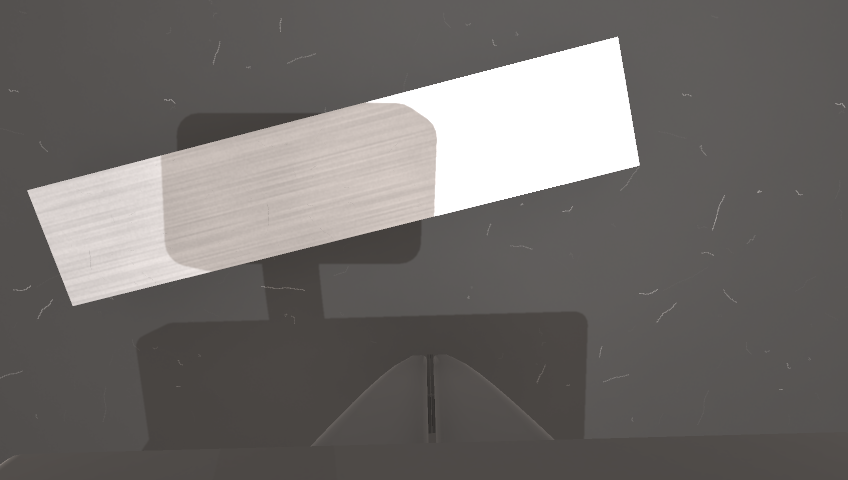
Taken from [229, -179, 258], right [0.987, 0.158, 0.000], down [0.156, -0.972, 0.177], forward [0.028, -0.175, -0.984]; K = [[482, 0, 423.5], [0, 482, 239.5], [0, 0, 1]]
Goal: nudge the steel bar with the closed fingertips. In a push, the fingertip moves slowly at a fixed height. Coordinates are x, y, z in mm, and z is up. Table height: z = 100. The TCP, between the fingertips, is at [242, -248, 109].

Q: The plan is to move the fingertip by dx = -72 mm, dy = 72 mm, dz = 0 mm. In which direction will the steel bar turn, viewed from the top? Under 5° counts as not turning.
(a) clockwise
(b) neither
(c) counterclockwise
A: a

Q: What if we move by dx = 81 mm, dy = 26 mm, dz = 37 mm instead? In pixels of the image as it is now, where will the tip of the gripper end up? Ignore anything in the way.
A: [772, 388]

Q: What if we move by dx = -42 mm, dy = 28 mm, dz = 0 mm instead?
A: [314, 269]

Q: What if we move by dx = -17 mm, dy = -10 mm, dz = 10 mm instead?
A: [371, 405]

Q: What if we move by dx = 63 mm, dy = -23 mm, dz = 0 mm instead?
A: [600, 460]
